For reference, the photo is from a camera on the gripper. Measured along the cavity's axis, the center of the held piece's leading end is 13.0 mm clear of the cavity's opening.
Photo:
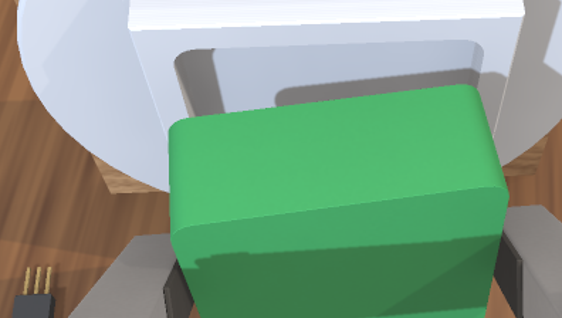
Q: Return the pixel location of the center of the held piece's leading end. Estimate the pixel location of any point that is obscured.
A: (333, 193)
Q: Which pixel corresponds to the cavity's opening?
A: (333, 134)
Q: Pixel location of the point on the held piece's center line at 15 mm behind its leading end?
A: (344, 263)
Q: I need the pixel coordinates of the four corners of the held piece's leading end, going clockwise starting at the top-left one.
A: (163, 120), (481, 81), (459, 248), (217, 281)
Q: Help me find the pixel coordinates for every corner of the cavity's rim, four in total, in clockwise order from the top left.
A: (169, 50), (487, 38), (455, 196), (215, 207)
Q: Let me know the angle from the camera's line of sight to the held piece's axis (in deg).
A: 54
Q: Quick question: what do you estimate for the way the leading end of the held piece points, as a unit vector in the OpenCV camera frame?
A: [-0.15, -0.82, 0.55]
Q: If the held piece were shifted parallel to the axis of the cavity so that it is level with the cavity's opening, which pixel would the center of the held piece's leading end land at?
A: (330, 134)
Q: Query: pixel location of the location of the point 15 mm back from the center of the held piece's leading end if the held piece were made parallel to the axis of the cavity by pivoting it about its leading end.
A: (336, 268)
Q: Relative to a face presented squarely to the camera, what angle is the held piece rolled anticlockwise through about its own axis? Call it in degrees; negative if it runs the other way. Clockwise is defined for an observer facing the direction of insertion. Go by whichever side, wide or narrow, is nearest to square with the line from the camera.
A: -2
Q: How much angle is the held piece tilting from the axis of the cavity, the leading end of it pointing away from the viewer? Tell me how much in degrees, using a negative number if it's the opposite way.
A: 6
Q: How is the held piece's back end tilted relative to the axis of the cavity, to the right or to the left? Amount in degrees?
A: 5° right
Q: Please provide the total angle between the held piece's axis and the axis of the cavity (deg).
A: 7
